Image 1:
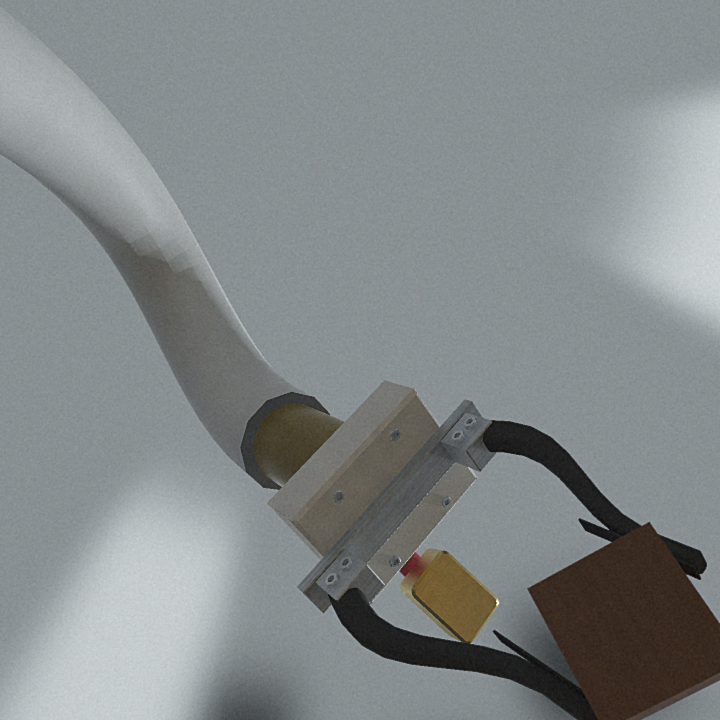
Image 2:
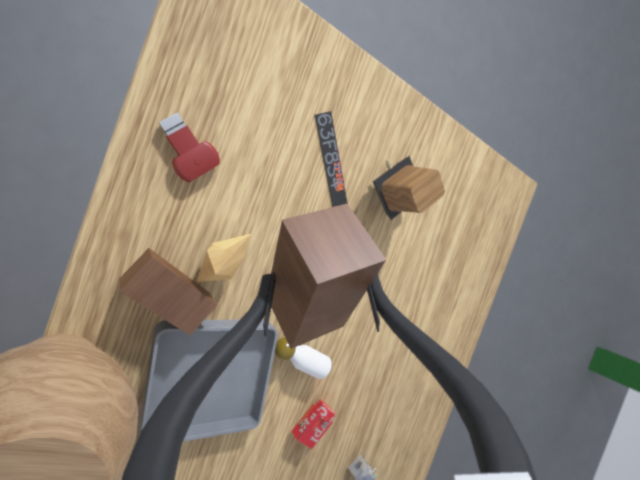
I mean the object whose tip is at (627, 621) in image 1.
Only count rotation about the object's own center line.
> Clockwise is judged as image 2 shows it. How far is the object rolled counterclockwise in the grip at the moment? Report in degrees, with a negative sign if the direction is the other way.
26.0
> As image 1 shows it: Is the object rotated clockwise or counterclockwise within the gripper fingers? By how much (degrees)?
26.0° clockwise
